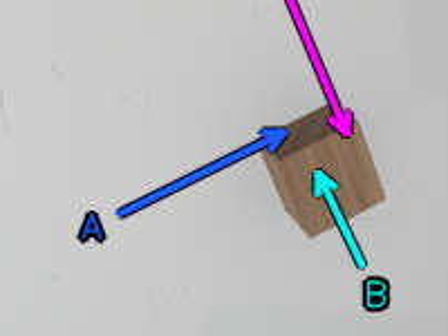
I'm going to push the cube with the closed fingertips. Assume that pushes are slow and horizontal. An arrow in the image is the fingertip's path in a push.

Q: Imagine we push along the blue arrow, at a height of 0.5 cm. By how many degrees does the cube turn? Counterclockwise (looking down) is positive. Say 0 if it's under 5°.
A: -40

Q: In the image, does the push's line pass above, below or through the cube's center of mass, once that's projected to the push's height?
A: Above it

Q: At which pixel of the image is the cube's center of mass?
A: (319, 168)

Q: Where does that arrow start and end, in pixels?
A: From (120, 213) to (283, 132)
